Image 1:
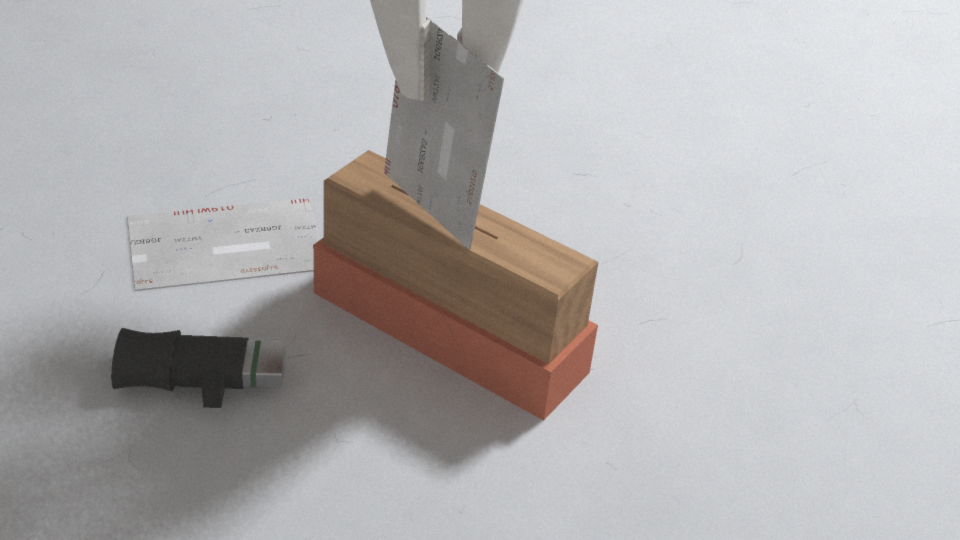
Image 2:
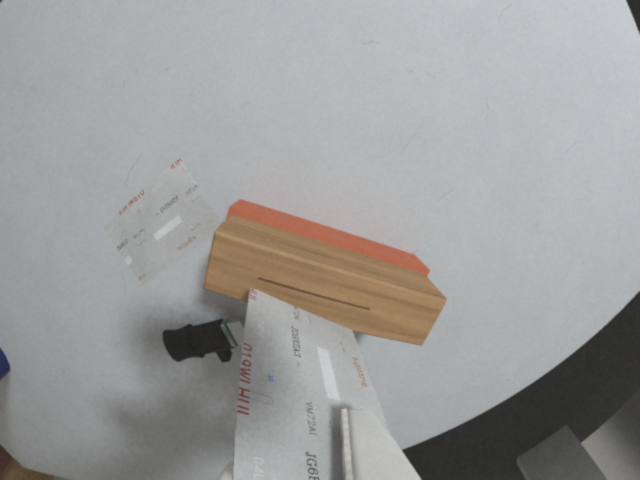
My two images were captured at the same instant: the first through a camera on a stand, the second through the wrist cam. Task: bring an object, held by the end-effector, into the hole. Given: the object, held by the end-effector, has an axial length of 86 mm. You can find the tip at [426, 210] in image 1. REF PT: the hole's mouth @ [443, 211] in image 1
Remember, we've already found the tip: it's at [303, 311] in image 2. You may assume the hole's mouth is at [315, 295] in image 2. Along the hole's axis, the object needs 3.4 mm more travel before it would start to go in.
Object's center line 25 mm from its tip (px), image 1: [433, 164]
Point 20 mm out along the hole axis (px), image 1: [446, 171]
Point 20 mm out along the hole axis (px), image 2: [317, 318]
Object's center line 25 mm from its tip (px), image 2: [310, 347]
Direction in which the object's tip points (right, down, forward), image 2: [-0.14, -0.36, 0.92]
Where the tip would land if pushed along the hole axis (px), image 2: [303, 307]
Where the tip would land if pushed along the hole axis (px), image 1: [425, 217]
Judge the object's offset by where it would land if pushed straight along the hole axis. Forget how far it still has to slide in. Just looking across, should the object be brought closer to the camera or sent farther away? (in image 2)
closer
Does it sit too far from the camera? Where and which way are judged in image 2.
Yes.
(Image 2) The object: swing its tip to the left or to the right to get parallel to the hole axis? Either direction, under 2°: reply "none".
Right
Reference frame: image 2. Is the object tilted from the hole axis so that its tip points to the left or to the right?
Left
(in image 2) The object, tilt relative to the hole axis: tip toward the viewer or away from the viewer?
Toward
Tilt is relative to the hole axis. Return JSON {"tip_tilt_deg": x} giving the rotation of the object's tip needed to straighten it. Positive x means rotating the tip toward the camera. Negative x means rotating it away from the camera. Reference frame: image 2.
{"tip_tilt_deg": -4}
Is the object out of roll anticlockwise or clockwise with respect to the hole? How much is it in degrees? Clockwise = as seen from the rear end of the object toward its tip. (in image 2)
12° clockwise
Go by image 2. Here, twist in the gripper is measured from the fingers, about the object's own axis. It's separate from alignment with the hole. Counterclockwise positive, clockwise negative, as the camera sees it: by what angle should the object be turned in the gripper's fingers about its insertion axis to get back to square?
31°
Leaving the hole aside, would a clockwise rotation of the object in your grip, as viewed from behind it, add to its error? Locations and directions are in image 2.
Yes
